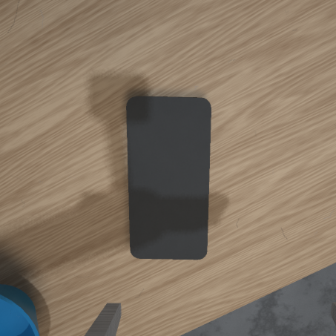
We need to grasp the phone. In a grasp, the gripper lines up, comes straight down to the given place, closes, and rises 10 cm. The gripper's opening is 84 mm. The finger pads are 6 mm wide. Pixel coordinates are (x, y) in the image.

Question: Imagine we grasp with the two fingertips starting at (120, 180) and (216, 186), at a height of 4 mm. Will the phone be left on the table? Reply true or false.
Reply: false
